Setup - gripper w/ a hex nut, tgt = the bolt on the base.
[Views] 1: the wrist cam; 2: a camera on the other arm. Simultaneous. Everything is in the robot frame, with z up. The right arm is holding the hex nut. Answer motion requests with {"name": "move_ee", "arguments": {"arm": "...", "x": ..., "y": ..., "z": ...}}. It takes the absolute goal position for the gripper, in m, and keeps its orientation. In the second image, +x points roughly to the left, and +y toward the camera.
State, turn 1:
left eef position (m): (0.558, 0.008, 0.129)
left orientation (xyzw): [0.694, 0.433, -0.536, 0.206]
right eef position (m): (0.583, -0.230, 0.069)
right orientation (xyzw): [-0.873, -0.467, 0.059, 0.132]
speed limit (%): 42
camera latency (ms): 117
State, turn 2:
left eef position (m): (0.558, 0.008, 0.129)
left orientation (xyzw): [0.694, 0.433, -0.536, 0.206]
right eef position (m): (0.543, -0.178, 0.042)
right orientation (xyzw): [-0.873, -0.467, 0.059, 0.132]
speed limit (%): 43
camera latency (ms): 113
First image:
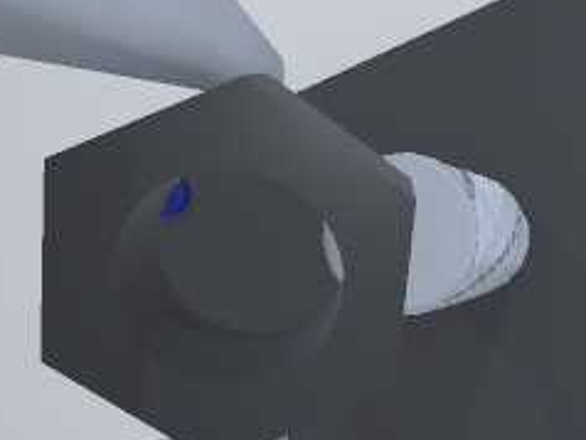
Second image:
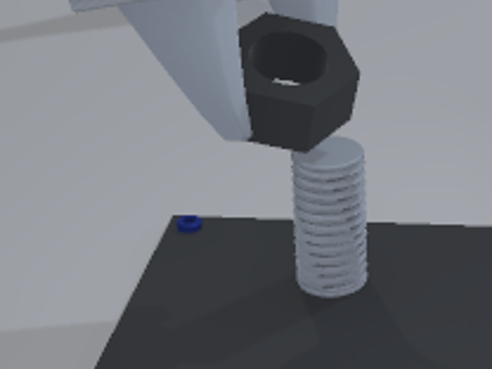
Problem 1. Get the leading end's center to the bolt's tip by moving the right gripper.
{"name": "move_ee", "arguments": {"arm": "right", "x": 0.534, "y": -0.173, "z": 0.033}}
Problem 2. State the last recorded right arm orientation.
[-0.873, -0.467, 0.059, 0.132]
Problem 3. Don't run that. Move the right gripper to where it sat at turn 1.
{"name": "move_ee", "arguments": {"arm": "right", "x": 0.583, "y": -0.230, "z": 0.069}}
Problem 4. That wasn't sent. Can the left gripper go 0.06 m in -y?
{"name": "move_ee", "arguments": {"arm": "left", "x": 0.558, "y": -0.052, "z": 0.129}}
